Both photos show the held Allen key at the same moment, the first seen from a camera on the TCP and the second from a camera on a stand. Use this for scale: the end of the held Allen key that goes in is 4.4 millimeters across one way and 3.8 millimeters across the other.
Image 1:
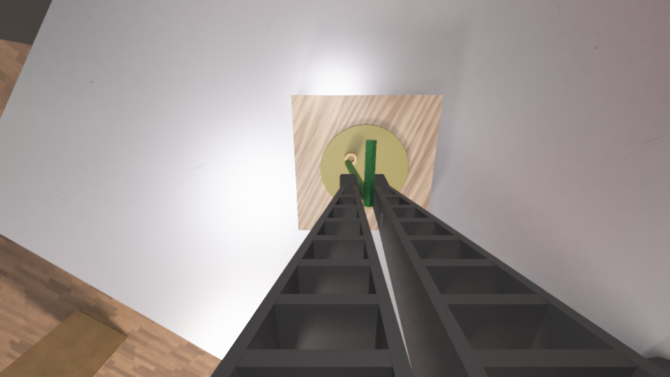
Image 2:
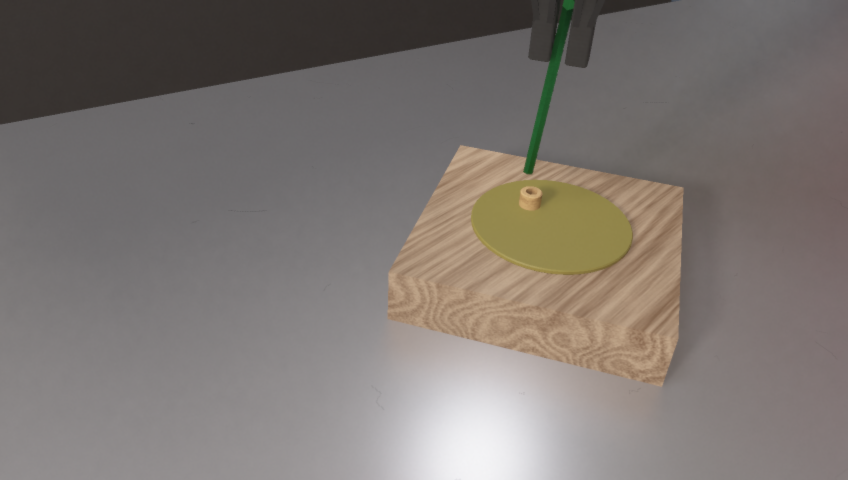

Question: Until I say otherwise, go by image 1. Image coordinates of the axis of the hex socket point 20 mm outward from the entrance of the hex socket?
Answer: (352, 166)
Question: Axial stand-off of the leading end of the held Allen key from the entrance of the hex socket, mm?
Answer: 8.4 mm
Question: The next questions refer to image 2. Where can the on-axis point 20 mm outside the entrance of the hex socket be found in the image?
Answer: (538, 147)
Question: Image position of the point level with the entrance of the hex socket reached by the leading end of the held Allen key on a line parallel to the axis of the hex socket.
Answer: (525, 190)
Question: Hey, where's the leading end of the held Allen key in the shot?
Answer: (528, 172)
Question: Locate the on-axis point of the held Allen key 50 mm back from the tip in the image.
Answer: (557, 53)
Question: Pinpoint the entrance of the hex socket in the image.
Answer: (531, 191)
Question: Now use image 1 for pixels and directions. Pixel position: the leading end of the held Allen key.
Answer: (347, 162)
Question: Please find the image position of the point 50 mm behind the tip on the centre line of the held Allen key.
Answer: (360, 185)
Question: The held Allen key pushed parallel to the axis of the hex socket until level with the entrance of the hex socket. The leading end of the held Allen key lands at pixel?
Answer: (347, 159)
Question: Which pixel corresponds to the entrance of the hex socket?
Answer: (350, 159)
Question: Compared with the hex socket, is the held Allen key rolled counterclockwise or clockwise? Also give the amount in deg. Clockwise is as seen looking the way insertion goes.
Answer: Can't tell exactly from this view: somewhere between 5° clockwise and 33° counterclockwise. A closer look or another angle would help.
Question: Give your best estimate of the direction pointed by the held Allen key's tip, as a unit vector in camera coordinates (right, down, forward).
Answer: [-0.08, -0.32, 0.94]
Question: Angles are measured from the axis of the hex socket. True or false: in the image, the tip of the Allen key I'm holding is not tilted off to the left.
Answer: False
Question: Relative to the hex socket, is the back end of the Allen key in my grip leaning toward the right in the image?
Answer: Yes
